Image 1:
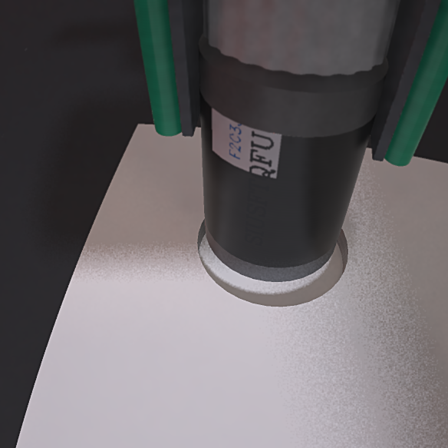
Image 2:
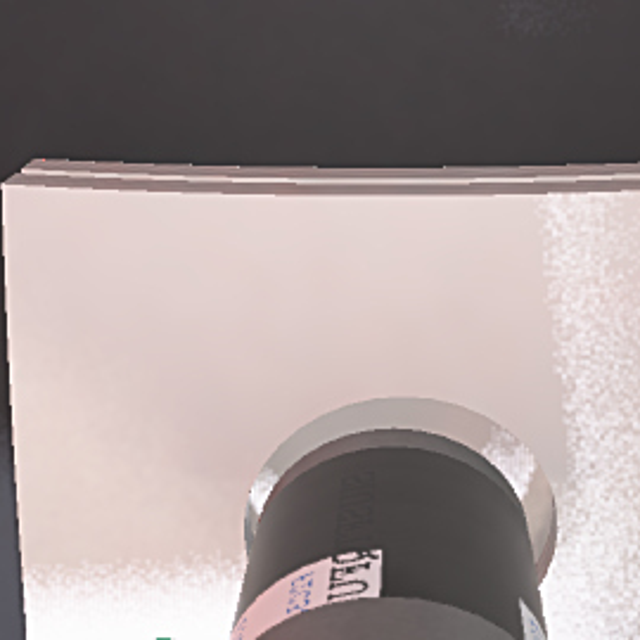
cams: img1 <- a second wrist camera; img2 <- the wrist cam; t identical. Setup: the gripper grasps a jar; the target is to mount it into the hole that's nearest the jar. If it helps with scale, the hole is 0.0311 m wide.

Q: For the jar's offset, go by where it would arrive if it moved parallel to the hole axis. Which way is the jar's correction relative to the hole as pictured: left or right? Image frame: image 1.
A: Right
